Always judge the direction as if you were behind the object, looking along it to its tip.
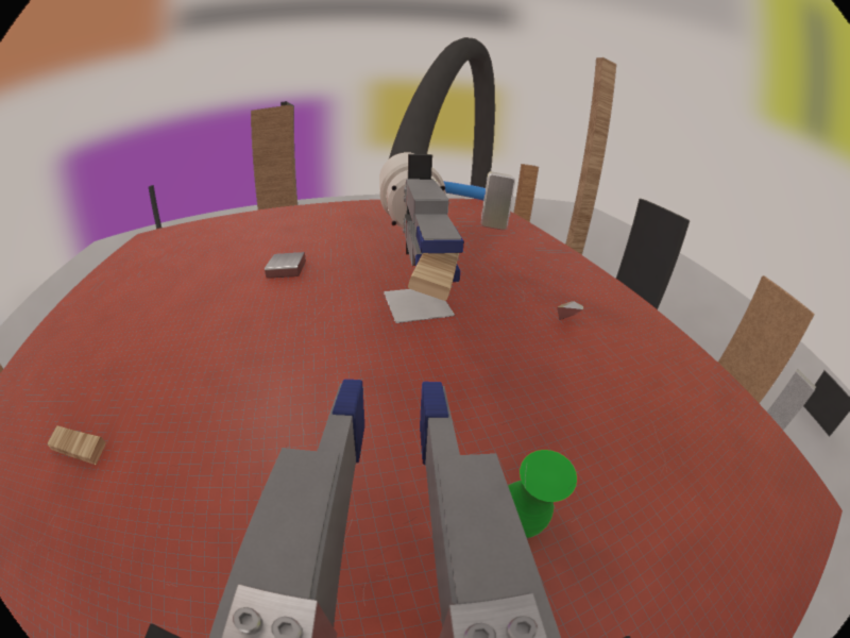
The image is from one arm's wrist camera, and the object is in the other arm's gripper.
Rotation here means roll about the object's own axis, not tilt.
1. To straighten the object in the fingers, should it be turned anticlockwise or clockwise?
Clockwise
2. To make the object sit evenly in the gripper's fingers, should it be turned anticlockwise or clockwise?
Clockwise
